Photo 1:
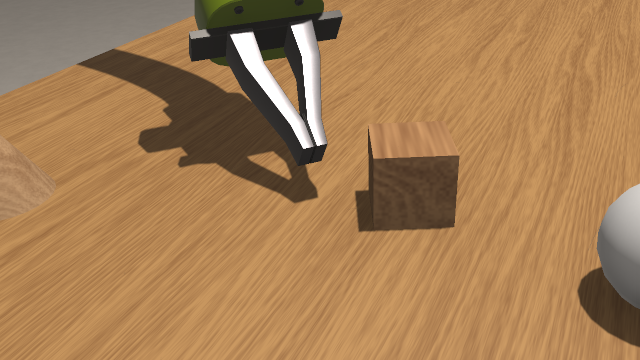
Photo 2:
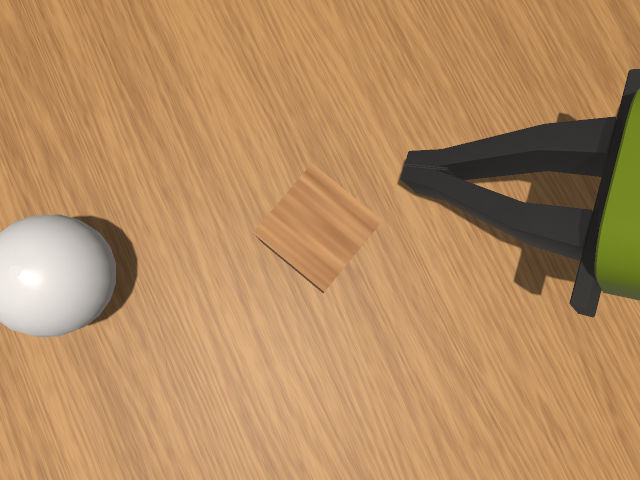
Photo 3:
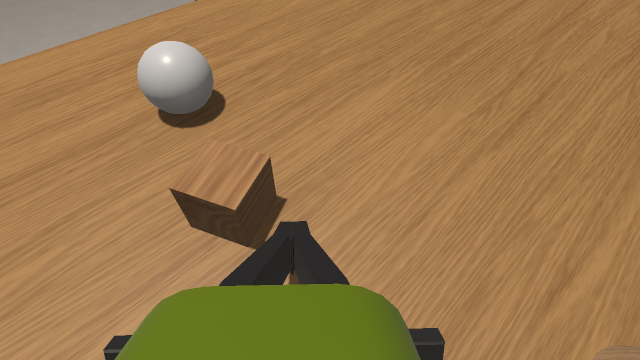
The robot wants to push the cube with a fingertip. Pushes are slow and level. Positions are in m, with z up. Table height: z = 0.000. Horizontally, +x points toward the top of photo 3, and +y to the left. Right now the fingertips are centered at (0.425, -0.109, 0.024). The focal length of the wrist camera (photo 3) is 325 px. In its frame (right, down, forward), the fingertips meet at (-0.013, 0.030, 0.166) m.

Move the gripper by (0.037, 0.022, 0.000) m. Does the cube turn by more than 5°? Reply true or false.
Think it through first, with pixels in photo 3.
The push goes from (293, 237) to (259, 180).
In photo 3, it goes mostly up.
The center of mass is at (229, 192). Projected to the push's height, it's at (227, 188).
The push's line passes right of the center of mass.
Pushing up, right of the center of mass, turns it counterclockwise.
Answer: true

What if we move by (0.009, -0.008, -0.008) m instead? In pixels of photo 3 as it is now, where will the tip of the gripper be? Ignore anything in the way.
(310, 230)
